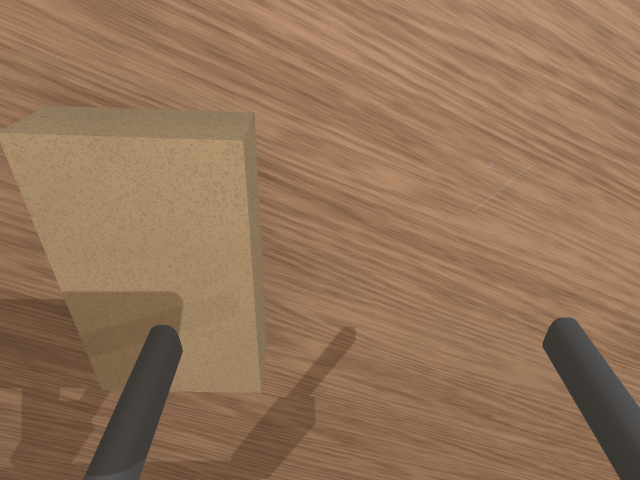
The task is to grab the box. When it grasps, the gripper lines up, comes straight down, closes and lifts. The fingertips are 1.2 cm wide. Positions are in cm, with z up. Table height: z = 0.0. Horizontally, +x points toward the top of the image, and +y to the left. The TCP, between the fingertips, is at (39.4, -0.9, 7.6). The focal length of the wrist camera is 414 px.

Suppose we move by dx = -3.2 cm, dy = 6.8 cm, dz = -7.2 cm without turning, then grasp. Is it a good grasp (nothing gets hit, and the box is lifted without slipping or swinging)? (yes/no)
yes
